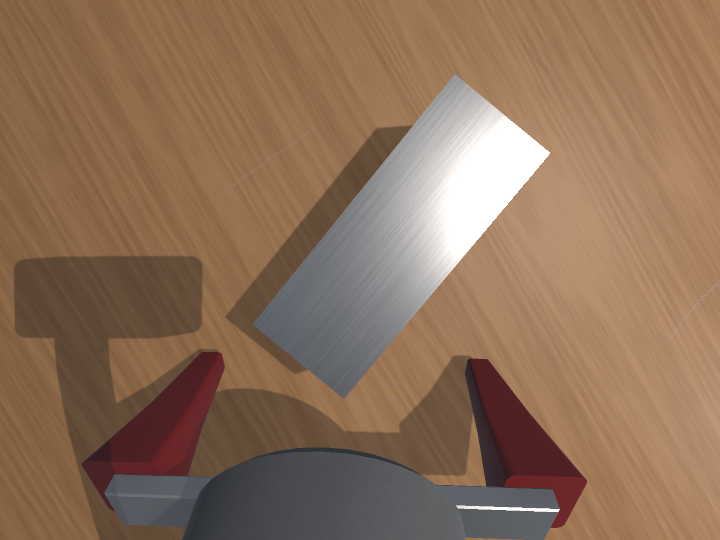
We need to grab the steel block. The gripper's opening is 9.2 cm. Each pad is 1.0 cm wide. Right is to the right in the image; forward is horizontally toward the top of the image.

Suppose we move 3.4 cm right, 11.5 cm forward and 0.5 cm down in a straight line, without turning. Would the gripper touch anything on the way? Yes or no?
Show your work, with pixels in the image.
Path of the gripper's tip: [343, 363] to [435, 56]
Height above the table: 0.7 cm to 0.1 cm
After 3.3 cm, the body of the gripper hits the steel block at [344, 398].
Answer: Yes
